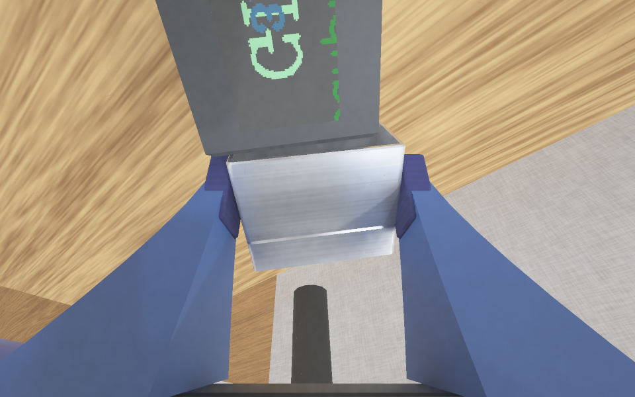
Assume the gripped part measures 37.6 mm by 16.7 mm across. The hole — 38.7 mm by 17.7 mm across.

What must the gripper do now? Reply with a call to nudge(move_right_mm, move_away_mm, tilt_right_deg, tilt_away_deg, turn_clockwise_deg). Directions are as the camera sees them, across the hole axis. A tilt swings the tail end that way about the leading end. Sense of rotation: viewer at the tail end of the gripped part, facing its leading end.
nudge(5.1, 2.0, 1, -1, 0)
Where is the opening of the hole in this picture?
(313, 138)
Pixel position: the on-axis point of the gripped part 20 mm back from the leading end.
(279, 42)
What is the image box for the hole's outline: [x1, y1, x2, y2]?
[231, 121, 400, 161]
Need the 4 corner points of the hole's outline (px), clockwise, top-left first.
(240, 134), (377, 121), (400, 143), (231, 161)
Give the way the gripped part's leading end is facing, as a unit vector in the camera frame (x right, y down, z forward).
[0.09, 0.85, 0.53]
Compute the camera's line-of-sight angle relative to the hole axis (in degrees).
70°
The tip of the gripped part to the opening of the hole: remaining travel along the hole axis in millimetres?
1.7 mm
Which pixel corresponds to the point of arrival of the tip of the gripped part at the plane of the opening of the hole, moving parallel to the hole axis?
(293, 143)
